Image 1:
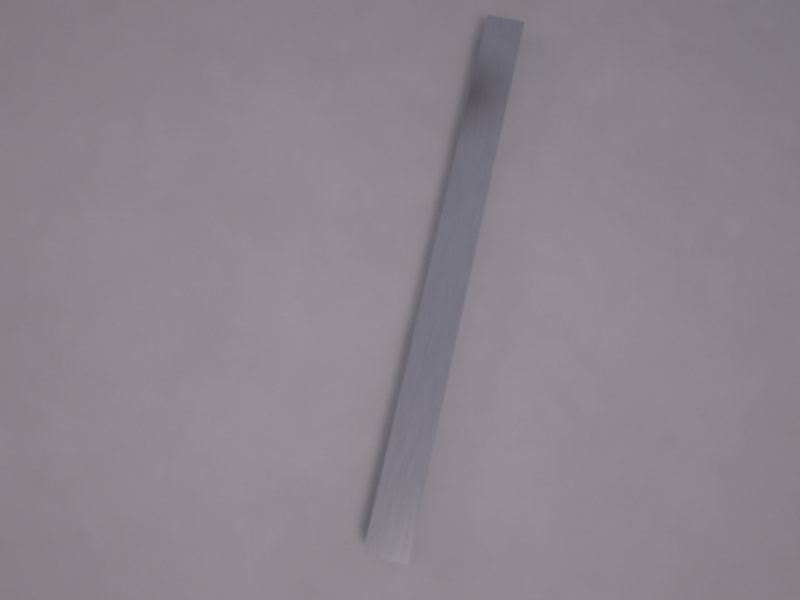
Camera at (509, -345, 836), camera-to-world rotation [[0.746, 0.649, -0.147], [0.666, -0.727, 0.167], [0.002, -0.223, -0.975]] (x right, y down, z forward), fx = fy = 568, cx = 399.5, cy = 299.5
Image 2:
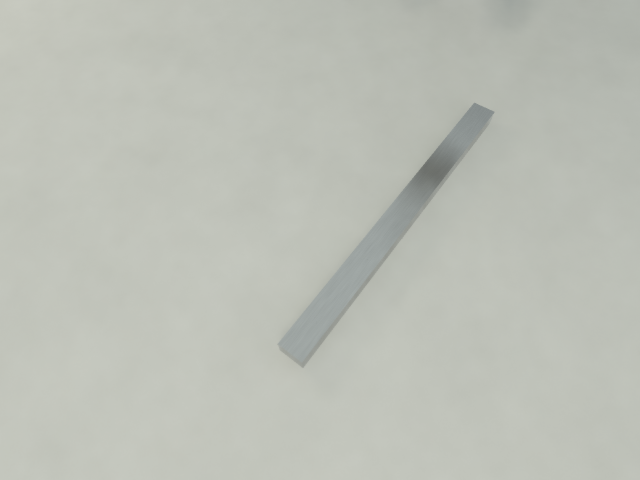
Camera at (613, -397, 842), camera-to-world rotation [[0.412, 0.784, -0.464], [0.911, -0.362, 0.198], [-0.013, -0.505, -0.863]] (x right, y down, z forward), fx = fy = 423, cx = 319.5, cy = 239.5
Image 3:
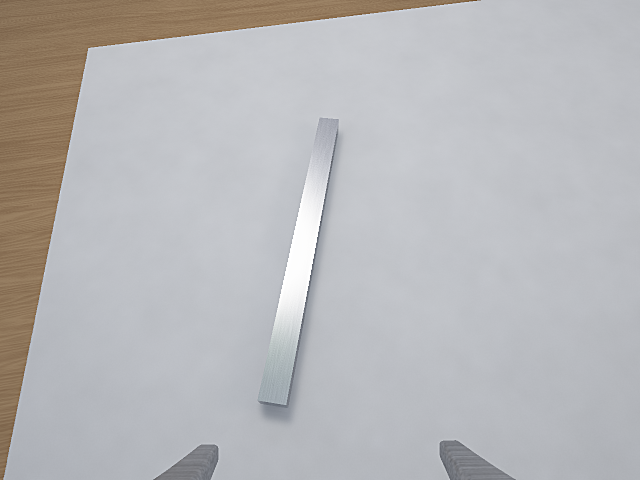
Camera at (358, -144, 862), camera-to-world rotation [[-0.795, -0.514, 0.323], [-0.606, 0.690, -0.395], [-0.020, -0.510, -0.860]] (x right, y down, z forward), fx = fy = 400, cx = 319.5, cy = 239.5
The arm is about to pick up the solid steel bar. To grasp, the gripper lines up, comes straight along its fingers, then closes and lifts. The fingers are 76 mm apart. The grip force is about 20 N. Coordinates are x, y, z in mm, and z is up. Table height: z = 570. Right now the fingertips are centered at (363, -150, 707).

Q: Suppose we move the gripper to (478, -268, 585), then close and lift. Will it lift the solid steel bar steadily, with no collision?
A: No.

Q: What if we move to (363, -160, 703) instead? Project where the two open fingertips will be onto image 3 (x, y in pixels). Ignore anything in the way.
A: (240, 428) and (450, 424)

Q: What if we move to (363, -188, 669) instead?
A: (295, 383) and (460, 380)

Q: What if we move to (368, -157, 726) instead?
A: (207, 420) and (450, 415)
